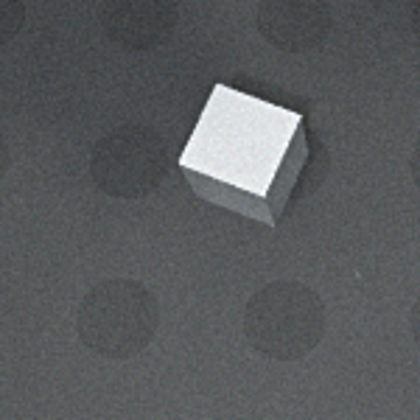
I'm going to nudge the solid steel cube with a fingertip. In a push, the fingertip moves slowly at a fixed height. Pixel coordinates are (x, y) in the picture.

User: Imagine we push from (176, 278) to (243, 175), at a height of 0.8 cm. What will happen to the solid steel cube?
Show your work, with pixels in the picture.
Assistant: In the picture, it goes mostly up.
The center of mass is at (246, 158). Projected to the push's height, it's at (249, 165).
The push's line passes through the center of mass.
Pushing up, through the center of mass, slides it with almost no turn.
Answer: It slides along with almost no turn.
